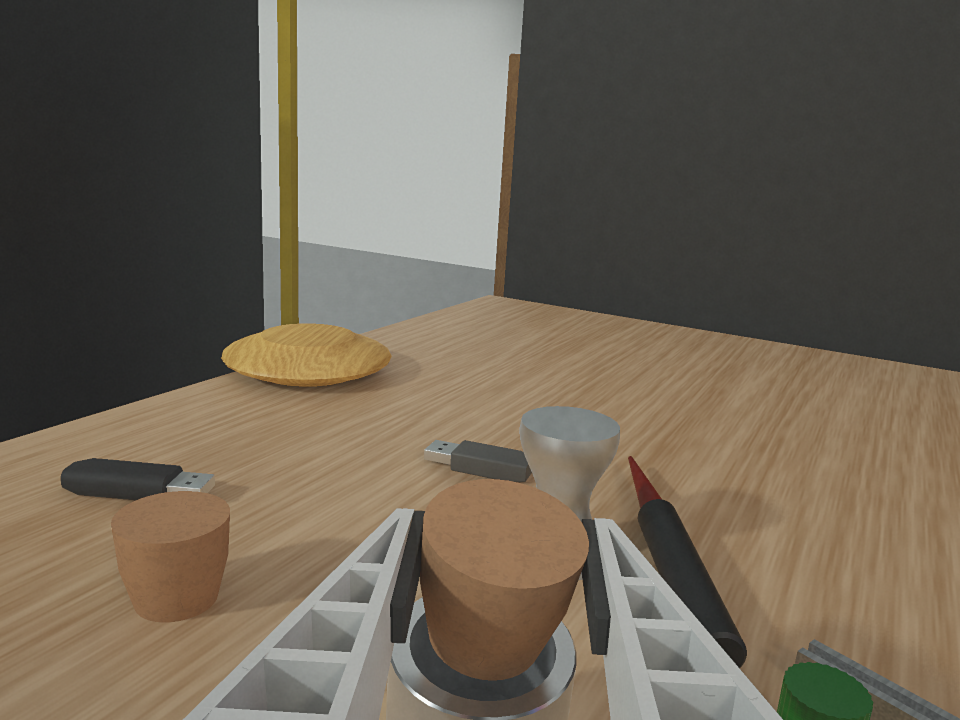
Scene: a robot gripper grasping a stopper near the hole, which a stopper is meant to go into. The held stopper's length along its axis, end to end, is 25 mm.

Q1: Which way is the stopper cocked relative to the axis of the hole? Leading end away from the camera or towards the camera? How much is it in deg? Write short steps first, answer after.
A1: If it were straight, the stopper would be seen about 49° from end-on
It's seen about 45° from end-on
Its rear end leans 49 - 45 = 4° towards the camera, so its leading end points away from the camera
Final answer: Away, 4 degrees
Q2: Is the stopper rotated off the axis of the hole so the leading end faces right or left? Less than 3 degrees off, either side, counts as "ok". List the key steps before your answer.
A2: Leading end at [484, 634]
20 mm back along its center line: [501, 552]
If it were straight, that would be at [493, 546]
The difference has a component of 9.0 px right
At about 5.57 px/mm, that's 9.0 / 5.57 = 1.6 mm
Its rear end leans asin(1.6 / 20) = 5° that way, so its leading end points left
Final answer: Left
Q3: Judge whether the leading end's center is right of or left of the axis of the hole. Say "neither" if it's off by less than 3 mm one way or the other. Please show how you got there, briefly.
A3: Leading end at [484, 634], hole at [483, 643]
Gap along the axis ≈ 2.4 mm
Pushed straight in, it lands at [483, 644]
Its miss has a component of 0.6 px right
Scale that way ≈ 5.23 px/mm
Offset = 0.6 / 5.23 = 0.1 mm
Final answer: neither
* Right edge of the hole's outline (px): [556, 651]
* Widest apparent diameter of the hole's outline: 147 px
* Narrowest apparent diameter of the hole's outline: 104 px
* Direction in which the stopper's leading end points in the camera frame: [-0.15, 0.89, 0.43]
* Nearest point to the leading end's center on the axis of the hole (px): [484, 633]
